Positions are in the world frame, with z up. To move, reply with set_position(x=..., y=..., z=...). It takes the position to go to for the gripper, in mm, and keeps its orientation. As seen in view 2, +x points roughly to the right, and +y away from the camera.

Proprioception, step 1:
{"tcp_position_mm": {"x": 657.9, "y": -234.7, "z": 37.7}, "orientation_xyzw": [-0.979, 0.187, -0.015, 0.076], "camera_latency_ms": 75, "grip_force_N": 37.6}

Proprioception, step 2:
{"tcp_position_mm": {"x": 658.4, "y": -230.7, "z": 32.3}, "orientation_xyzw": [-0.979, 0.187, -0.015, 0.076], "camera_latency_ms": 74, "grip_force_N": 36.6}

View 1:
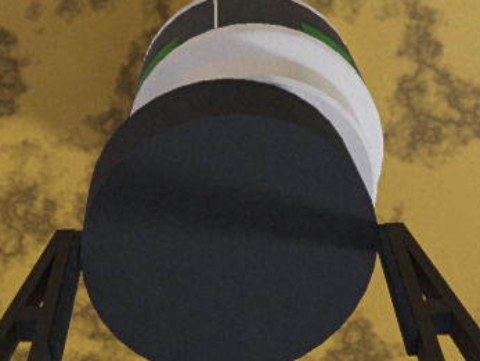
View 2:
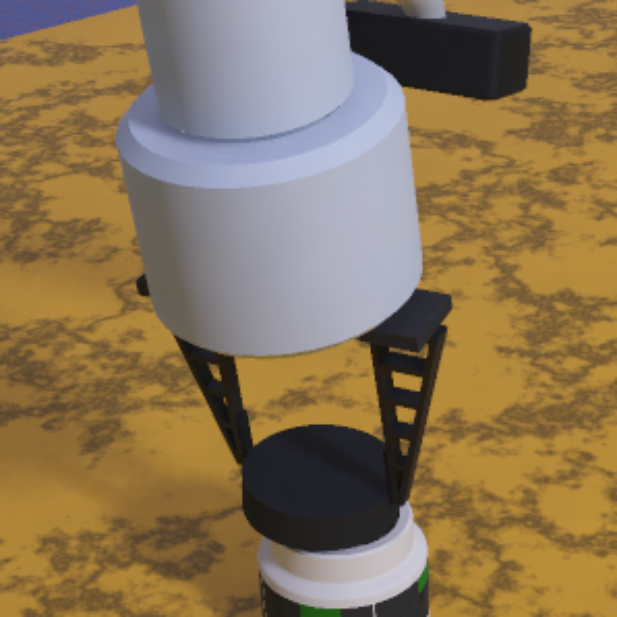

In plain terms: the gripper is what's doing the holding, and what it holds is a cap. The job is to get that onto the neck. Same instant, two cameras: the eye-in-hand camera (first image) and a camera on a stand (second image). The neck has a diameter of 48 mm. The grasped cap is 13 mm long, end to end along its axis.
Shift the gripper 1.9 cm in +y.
set_position(x=658.4, y=-211.7, z=32.3)
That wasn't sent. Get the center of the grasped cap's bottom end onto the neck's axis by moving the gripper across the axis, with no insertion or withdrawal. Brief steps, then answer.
Now at {"x": 658.4, "y": -230.7, "z": 32.3}
Move by {"x": 6.5, "y": -2.2, "z": 0.0}
x: 658.4 + 6.5 = 664.9
y: -230.7 - 2.2 = -232.9
z: 32.3 + 0.0 = 32.3
So: set_position(x=664.9, y=-232.9, z=32.3)
